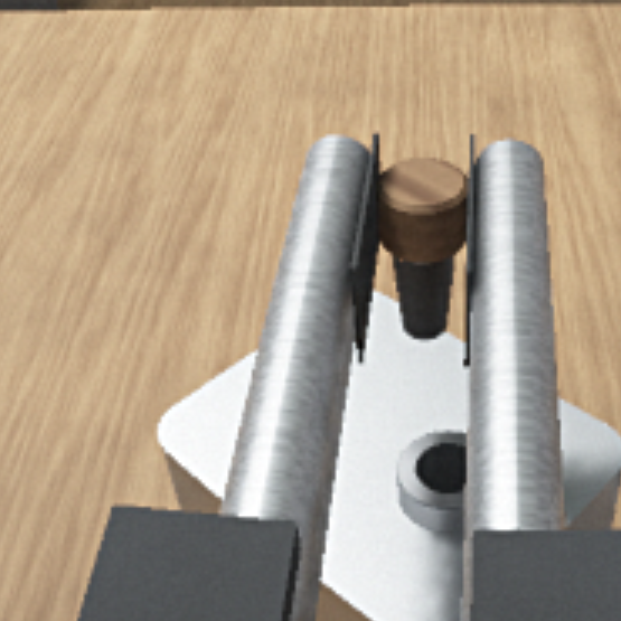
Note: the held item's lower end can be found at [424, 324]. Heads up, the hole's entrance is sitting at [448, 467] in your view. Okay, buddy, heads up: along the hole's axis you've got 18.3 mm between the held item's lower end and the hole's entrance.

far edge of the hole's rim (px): [447, 442]
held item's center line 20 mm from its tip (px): [423, 247]
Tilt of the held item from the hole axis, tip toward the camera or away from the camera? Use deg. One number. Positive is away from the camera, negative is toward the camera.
0
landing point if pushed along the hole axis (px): [425, 387]
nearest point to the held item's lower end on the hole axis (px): [448, 406]
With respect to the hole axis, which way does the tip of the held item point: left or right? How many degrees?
0°
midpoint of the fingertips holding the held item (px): [425, 179]
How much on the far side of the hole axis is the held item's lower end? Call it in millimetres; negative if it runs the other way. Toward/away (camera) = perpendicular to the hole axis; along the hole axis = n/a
22
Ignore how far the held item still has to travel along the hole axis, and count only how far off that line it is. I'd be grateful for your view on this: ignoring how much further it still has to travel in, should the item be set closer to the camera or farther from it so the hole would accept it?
closer
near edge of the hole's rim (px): [448, 493]
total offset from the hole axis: 22 mm
